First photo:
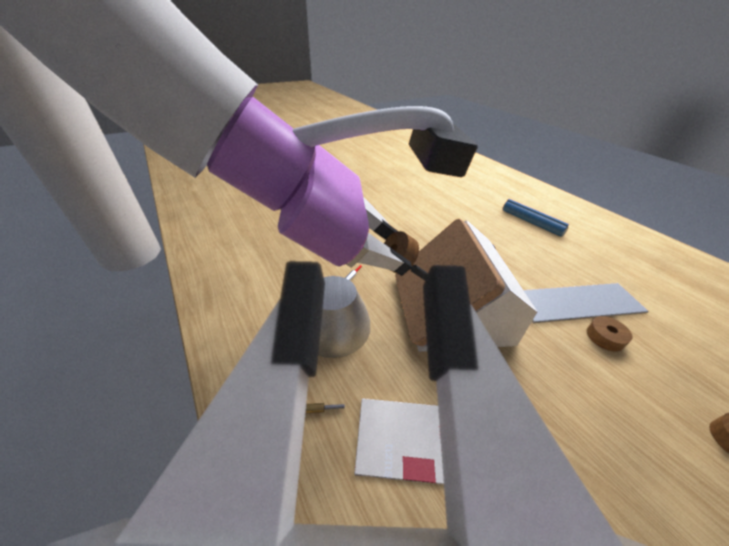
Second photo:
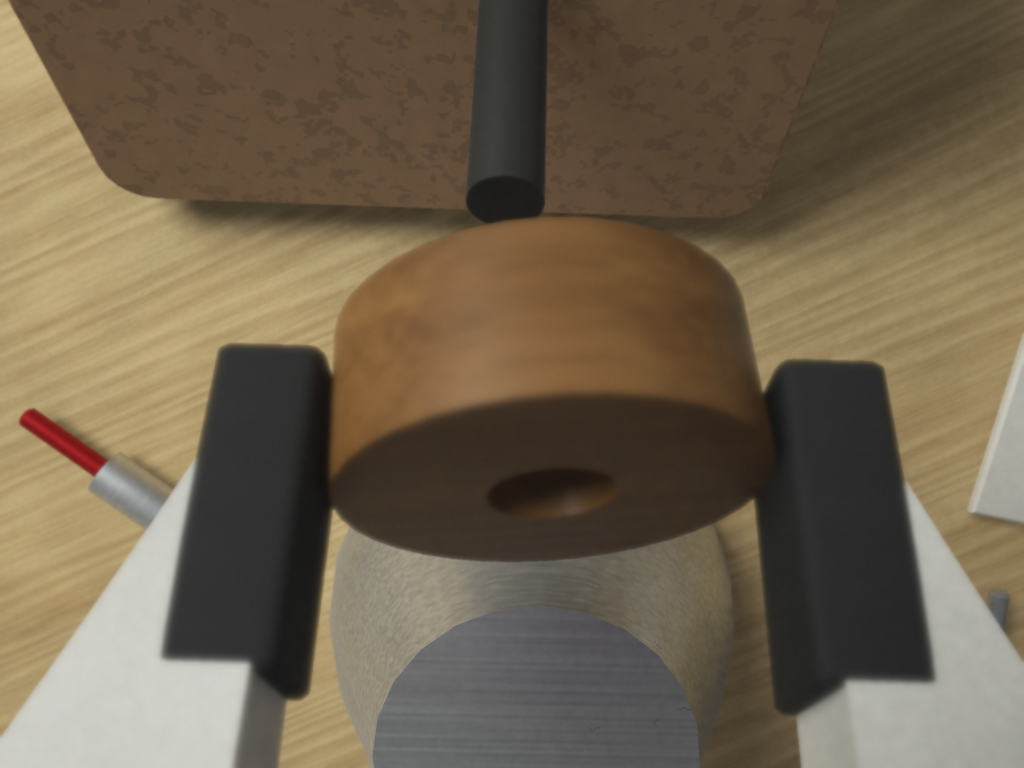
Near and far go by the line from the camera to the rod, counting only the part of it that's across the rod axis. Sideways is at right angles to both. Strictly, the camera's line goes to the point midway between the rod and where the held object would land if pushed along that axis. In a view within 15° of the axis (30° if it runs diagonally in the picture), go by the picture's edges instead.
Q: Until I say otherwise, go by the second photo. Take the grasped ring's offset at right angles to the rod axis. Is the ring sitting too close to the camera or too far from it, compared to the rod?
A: Too close
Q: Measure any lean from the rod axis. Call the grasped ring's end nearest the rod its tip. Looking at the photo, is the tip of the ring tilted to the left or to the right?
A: To the left.
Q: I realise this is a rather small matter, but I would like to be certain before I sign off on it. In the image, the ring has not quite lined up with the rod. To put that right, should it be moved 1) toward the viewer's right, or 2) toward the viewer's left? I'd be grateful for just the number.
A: 2
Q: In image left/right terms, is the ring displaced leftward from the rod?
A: No
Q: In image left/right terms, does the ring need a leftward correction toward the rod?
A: Yes
